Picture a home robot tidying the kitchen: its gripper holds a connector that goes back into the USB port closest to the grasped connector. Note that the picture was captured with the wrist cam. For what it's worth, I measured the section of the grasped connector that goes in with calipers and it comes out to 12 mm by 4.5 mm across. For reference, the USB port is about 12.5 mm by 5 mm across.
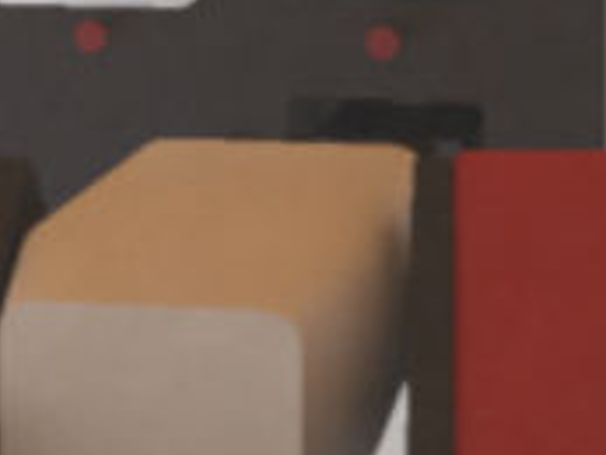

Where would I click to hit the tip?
(333, 176)
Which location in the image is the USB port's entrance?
(383, 138)
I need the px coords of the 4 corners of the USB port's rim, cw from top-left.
(284, 95), (482, 101), (482, 181), (284, 175)
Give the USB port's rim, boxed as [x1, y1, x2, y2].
[284, 95, 482, 181]
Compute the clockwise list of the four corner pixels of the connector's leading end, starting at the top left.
(228, 133), (438, 139), (439, 220), (229, 212)
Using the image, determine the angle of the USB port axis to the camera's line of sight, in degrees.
16.0 deg
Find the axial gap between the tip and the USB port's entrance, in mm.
10 mm
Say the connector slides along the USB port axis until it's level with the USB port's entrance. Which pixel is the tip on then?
(364, 137)
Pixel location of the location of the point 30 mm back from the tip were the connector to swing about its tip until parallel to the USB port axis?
(168, 380)
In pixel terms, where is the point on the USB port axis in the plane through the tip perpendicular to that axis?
(353, 178)
